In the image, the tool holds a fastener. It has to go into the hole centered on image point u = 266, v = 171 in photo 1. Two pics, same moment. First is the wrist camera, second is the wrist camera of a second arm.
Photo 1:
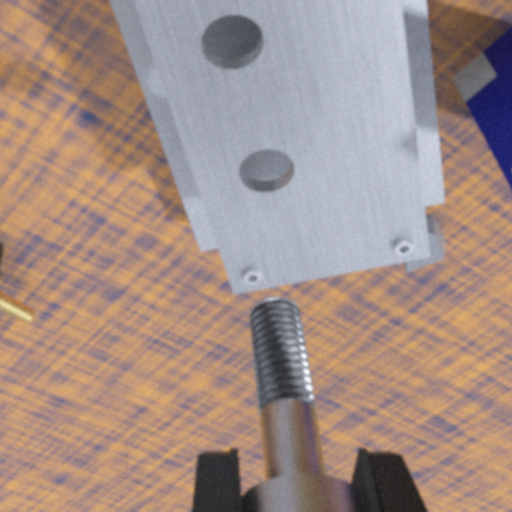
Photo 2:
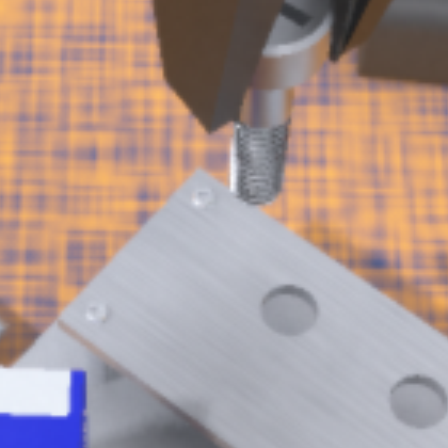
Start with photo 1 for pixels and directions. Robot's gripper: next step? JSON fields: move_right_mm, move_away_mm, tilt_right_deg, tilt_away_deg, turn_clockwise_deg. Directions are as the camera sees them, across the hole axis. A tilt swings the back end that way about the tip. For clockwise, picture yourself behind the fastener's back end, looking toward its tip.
{"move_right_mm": 2.5, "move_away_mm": -14.8, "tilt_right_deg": 0, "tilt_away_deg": -4, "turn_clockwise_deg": 0}
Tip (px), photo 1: (274, 311)
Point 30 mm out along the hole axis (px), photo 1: (283, 280)
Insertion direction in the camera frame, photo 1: [0.00, -0.61, 0.79]
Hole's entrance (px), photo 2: (289, 310)
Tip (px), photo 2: (255, 186)
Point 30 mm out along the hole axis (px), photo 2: (311, 225)
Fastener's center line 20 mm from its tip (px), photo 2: (262, 113)
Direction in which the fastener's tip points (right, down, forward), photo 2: [0.06, 0.38, 0.92]
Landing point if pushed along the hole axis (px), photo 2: (243, 256)
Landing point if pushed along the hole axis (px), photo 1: (262, 225)
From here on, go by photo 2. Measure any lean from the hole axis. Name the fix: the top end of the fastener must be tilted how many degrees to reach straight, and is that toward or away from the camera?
2 degrees toward the camera
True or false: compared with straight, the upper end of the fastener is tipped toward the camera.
False
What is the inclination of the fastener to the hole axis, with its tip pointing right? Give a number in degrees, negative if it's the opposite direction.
3
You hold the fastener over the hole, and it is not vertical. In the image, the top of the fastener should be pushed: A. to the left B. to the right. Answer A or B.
B
